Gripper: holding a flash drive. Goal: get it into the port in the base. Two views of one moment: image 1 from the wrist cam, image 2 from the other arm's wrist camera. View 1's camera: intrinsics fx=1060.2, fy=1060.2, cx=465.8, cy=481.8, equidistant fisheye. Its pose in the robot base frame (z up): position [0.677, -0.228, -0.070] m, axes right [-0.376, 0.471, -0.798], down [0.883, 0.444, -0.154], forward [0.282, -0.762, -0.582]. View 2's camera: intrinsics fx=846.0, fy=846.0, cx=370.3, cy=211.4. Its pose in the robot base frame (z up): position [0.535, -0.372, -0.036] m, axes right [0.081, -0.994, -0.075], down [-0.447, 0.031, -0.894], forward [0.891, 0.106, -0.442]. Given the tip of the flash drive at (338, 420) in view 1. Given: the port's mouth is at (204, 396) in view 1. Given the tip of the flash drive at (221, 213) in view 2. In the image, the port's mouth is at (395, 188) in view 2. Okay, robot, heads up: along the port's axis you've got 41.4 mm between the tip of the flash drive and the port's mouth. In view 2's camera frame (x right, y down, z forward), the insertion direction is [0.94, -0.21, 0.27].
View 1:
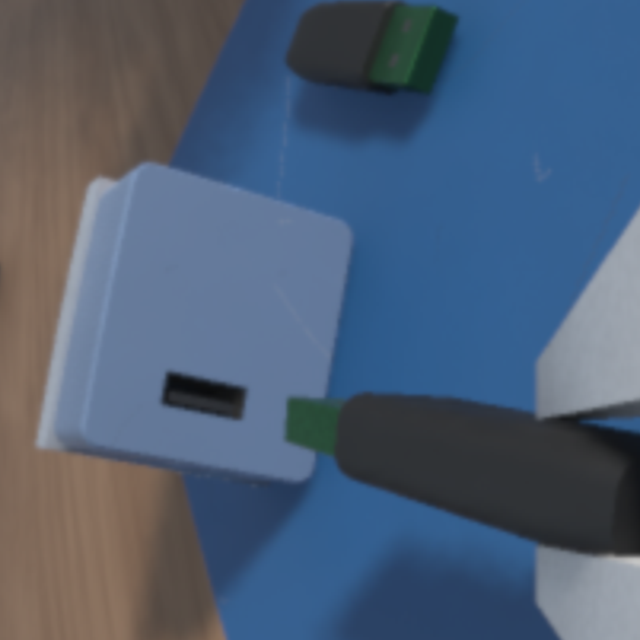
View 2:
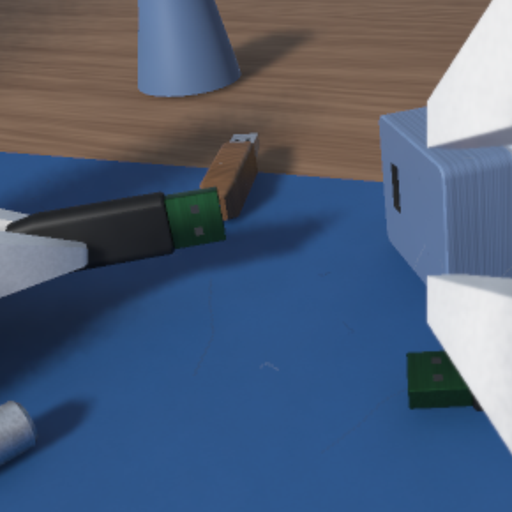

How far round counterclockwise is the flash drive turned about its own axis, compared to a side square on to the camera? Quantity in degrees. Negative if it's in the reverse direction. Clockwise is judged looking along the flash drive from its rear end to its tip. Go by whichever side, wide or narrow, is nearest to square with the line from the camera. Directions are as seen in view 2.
-16
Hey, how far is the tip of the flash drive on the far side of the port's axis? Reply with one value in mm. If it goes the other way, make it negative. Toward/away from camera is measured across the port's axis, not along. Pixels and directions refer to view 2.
+2.9
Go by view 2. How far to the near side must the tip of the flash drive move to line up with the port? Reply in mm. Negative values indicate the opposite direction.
+2.9
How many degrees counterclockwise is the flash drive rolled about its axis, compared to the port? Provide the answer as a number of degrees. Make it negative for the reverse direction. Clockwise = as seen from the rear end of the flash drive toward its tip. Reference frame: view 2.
+9
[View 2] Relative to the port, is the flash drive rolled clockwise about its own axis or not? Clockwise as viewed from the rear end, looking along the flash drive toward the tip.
no
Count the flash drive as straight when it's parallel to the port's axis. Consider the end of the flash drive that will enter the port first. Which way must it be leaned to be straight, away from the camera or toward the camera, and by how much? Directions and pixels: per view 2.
Away from the camera, 7°
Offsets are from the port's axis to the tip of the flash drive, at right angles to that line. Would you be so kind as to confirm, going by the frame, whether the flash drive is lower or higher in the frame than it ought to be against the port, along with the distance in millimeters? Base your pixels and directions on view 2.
Higher, 2.9 mm
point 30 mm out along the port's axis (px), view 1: (304, 389)
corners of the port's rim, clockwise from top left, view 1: (166, 370), (248, 387), (242, 421), (160, 404)
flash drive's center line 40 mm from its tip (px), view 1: (614, 491)
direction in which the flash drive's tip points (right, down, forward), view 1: [-0.57, -0.17, 0.80]
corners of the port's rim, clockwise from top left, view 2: (390, 161), (397, 168), (400, 214), (393, 206)
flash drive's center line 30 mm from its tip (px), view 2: (88, 236)
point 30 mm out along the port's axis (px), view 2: (274, 214)
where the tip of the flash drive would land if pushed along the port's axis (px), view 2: (389, 177)
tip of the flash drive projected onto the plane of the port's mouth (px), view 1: (190, 422)
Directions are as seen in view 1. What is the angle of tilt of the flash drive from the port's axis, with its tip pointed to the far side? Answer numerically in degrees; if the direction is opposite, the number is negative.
+1
